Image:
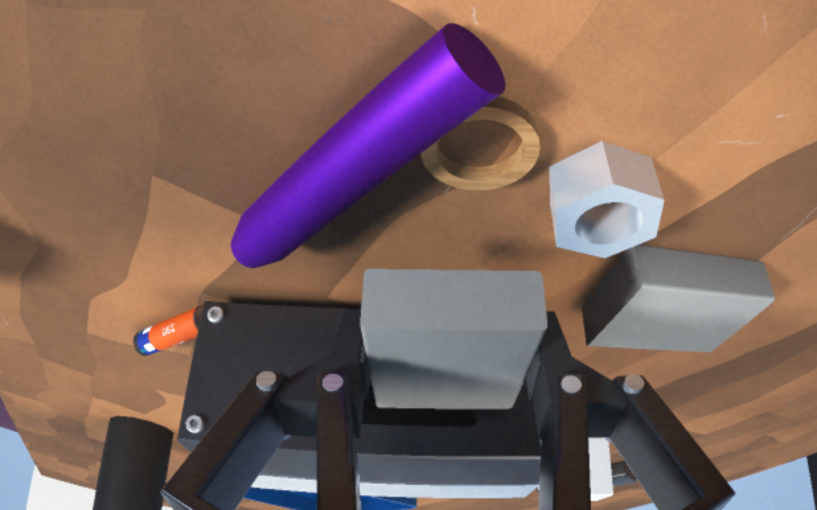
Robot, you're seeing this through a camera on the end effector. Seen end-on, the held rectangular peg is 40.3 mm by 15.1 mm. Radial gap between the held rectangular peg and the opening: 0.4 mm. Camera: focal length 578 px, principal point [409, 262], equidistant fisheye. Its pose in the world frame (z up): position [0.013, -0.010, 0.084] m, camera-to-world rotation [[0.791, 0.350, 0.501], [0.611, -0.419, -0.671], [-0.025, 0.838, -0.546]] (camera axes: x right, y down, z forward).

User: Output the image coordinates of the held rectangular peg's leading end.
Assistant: [444, 384]

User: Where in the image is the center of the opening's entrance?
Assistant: [406, 398]

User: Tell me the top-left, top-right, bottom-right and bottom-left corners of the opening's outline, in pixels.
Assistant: [340, 371], [474, 376], [475, 425], [336, 420]

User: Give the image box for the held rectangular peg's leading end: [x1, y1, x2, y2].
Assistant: [375, 360, 513, 408]

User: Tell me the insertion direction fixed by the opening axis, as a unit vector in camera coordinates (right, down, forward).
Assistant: [-0.03, 0.55, 0.84]

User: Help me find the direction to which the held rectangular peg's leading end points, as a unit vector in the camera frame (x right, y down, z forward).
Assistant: [0.01, 0.55, 0.84]

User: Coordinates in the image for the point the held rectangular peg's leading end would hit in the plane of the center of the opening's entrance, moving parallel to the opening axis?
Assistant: [443, 388]

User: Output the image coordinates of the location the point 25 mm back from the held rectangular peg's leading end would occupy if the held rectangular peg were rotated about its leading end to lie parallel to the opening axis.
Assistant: [453, 350]

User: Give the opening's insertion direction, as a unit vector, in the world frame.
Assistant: [0.59, -0.81, 0.00]

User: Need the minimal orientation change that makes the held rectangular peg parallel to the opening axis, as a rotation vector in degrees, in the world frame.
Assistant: [0, 0, -2]

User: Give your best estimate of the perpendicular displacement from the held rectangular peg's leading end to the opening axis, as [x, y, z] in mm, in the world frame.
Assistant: [-9.0, -6.5, 3.5]

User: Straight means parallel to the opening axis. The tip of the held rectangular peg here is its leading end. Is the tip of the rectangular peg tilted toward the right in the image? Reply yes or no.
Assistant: yes

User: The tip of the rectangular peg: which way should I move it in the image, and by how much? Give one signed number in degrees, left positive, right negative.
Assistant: 2°

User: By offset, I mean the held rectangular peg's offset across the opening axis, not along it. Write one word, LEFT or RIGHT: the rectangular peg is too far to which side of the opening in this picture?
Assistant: RIGHT

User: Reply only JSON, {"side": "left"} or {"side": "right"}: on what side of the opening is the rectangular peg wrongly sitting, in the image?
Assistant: {"side": "right"}

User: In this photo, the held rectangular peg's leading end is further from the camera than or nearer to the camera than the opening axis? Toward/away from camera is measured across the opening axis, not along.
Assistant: Further

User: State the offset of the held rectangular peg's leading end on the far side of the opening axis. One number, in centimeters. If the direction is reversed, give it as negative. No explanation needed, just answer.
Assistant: 0.5

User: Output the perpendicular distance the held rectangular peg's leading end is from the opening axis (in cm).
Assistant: 1.2
